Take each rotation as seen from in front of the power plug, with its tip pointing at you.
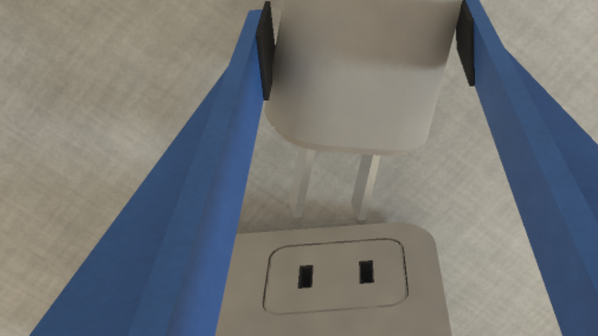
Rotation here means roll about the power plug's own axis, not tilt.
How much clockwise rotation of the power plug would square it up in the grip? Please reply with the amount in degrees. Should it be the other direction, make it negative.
-13

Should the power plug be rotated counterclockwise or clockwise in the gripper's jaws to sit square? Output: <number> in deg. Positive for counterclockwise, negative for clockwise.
13
